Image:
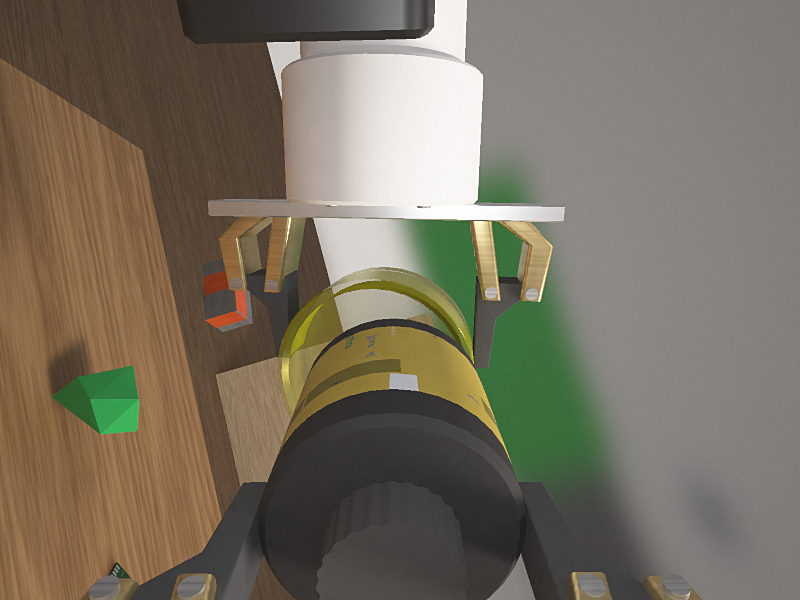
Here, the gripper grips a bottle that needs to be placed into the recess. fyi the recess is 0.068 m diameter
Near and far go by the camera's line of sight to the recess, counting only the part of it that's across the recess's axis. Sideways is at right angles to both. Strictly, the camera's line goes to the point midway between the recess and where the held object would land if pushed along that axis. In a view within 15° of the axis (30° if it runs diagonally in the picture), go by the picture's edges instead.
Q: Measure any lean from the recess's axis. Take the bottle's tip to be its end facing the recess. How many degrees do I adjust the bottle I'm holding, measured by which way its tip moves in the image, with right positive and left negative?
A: 9°
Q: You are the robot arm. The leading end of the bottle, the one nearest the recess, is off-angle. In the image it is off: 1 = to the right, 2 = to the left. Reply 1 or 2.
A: 2
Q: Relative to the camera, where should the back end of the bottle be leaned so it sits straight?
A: Toward the camera
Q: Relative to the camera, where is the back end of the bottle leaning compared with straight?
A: Away from the camera
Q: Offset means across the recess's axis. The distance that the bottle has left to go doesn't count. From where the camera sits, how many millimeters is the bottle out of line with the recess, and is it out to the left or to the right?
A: 9.3 mm, to the right
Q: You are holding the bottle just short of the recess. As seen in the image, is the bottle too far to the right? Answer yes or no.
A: Yes
